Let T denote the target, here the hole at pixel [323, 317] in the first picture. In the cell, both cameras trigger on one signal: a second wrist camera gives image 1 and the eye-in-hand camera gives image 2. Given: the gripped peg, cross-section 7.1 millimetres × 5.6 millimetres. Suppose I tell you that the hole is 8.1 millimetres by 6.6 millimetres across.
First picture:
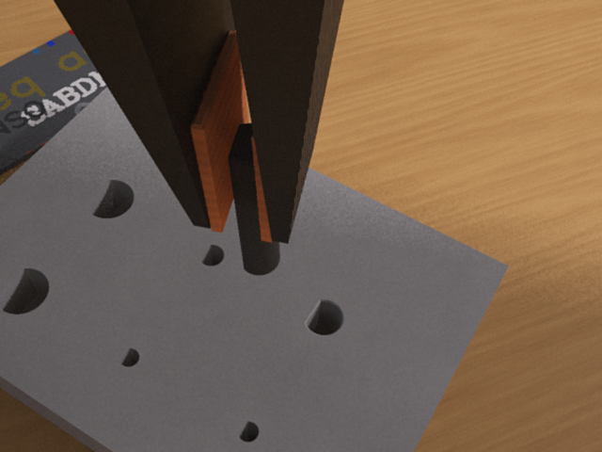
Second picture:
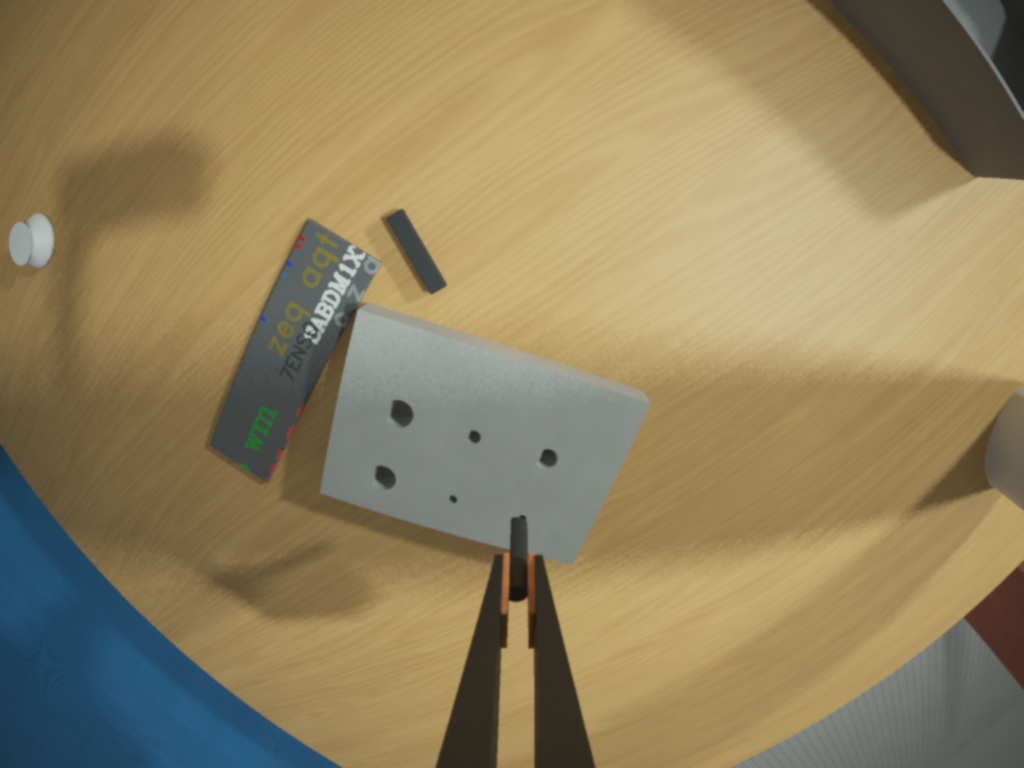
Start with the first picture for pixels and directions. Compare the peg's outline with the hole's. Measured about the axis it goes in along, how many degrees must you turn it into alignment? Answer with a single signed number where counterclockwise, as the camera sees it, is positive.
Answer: -19 degrees

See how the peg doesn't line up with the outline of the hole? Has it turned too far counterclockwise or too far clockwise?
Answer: counterclockwise

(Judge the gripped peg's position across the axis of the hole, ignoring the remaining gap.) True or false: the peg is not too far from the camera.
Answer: True

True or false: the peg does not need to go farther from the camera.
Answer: False

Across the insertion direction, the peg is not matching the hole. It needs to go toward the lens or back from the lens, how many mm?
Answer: Back from the lens, 6 mm.

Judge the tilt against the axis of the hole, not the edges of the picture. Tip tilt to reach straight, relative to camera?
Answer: 3° toward the camera.

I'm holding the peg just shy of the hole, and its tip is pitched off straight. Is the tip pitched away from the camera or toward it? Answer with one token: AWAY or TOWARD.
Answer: AWAY

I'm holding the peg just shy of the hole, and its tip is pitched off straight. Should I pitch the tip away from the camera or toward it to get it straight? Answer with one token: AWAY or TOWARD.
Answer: TOWARD

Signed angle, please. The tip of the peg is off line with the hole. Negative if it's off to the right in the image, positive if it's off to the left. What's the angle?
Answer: -2°

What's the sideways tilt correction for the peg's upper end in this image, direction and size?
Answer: Right, 2°

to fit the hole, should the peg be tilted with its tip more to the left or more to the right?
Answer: left

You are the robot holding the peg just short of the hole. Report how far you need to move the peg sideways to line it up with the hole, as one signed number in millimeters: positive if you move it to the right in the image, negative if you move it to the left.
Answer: +13 mm

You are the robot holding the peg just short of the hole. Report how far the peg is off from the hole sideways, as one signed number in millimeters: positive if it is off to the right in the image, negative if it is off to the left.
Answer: -13 mm
